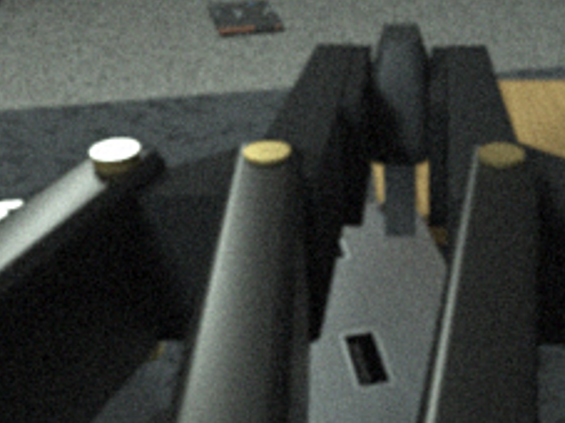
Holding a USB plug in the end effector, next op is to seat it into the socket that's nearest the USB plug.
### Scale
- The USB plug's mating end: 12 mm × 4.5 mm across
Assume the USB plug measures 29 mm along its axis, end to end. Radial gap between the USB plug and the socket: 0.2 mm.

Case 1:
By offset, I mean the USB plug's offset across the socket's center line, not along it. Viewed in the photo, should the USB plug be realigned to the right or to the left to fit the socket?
Left
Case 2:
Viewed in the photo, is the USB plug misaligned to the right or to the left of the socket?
Right
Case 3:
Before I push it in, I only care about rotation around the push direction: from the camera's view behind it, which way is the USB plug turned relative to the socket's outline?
Clockwise
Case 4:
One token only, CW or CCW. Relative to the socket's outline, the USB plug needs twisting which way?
CCW
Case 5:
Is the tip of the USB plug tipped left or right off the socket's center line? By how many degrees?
right, 2°
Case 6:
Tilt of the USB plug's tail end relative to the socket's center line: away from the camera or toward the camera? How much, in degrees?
away, 4°
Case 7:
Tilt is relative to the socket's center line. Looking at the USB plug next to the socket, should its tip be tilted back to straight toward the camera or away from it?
Its tip should be tilted back away from the camera.
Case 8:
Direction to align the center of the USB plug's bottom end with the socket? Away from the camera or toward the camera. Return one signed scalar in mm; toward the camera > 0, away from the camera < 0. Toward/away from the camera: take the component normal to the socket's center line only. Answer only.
5.5
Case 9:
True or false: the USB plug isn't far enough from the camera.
False
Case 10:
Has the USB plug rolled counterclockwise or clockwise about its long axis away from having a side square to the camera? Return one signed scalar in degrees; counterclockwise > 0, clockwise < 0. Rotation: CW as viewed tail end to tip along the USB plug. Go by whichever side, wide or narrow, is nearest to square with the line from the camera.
-2
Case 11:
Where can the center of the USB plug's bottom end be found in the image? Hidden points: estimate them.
(401, 218)
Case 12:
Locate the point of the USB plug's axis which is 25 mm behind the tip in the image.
(400, 61)
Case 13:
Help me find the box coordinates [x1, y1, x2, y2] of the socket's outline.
[342, 331, 391, 388]
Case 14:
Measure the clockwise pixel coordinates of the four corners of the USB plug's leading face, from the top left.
(388, 200), (417, 200), (415, 238), (384, 238)
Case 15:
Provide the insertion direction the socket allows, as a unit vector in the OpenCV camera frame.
[-0.04, 0.90, 0.44]
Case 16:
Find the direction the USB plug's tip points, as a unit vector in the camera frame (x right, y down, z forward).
[-0.01, 0.92, 0.38]
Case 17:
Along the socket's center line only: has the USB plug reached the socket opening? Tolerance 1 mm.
no
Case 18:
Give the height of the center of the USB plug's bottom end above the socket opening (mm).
22.3 mm
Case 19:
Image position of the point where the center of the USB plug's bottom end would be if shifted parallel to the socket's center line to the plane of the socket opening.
(398, 335)
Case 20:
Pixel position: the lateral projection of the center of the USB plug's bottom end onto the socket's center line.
(367, 238)
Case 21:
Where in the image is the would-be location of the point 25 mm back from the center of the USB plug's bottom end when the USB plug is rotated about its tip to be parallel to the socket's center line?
(405, 65)
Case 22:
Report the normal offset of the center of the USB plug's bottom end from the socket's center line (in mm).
7.4 mm
